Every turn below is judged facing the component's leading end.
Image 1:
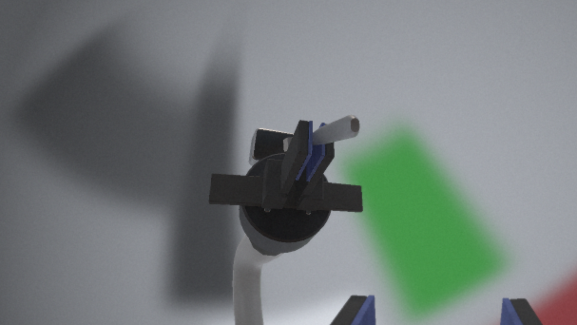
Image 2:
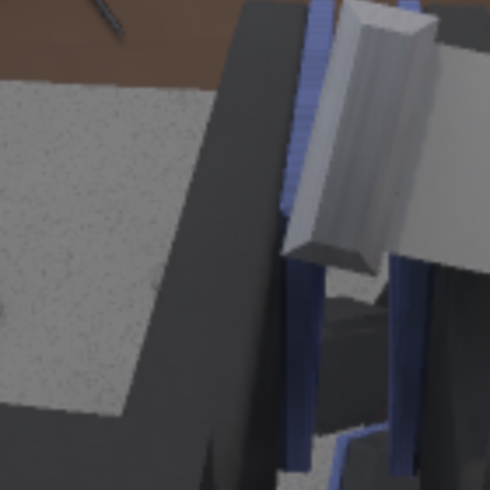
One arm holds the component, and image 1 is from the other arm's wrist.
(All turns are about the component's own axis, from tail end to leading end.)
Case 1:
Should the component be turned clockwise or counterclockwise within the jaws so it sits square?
Clockwise
